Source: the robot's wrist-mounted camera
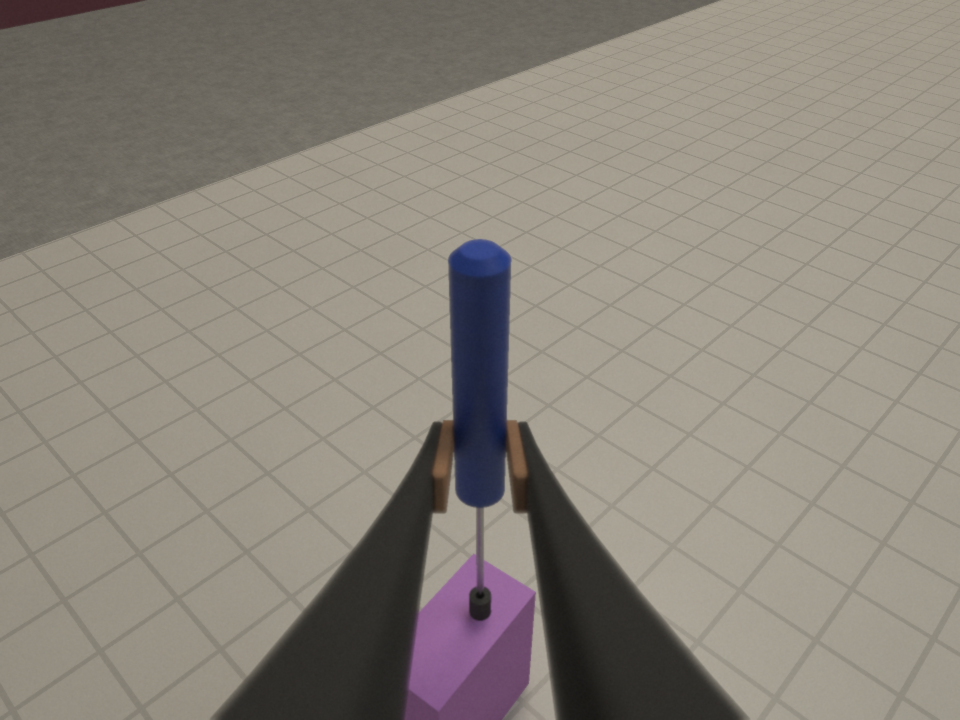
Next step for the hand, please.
It's lined up and straight, so push it straight in.
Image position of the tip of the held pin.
(480, 594)
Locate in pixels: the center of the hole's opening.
(480, 595)
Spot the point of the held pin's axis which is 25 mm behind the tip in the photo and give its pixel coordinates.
(480, 528)
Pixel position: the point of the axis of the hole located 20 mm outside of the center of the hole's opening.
(480, 543)
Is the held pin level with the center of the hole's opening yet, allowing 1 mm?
Yes
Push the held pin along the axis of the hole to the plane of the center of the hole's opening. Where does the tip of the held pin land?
(480, 594)
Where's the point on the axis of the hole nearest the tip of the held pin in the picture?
(480, 594)
